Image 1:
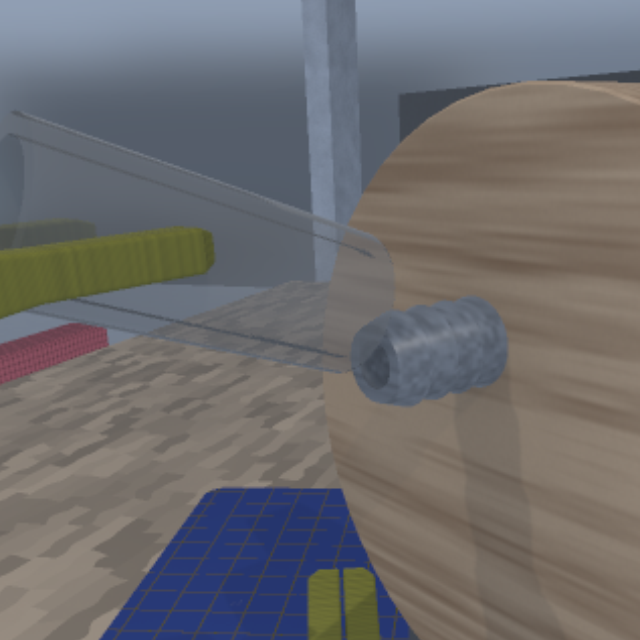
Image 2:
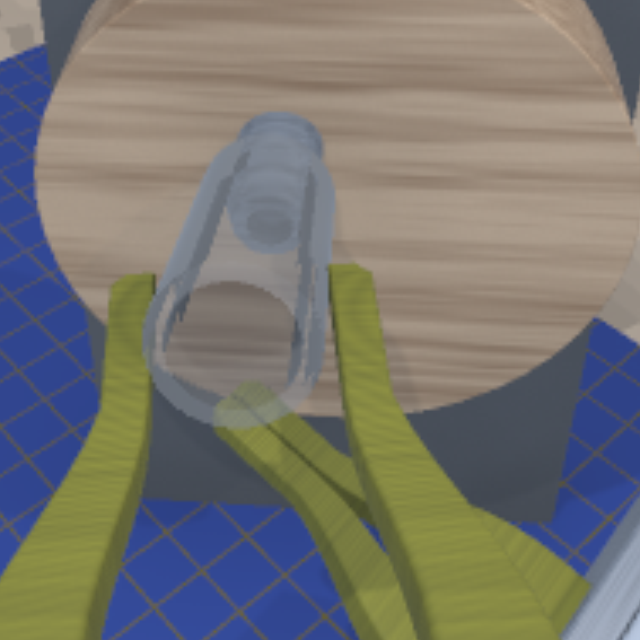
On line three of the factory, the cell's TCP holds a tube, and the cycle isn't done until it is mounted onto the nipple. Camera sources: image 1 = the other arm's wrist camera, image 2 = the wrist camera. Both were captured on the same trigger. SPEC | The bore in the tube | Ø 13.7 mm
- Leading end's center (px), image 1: (348, 303)
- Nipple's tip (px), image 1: (374, 364)
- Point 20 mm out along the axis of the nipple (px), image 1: (241, 394)
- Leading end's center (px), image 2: (268, 197)
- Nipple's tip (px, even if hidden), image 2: (269, 226)
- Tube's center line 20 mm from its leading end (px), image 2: (253, 256)
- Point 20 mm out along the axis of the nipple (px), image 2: (255, 332)
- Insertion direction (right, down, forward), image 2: [0.08, -0.57, 0.82]
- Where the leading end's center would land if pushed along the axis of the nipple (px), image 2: (270, 178)
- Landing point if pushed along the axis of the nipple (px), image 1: (373, 299)

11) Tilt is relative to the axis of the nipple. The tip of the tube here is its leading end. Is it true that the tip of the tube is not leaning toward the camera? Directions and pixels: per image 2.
Yes

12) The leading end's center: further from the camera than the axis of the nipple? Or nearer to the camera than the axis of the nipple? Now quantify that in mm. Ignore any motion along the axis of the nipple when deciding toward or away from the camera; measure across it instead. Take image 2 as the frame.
8.6 mm nearer

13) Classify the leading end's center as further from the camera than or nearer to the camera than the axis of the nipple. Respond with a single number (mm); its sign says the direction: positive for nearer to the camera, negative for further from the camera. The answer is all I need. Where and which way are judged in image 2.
8.6

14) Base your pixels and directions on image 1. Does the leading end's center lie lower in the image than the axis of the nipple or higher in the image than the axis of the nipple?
Higher

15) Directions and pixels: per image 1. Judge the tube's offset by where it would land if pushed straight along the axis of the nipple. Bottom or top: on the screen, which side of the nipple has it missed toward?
top
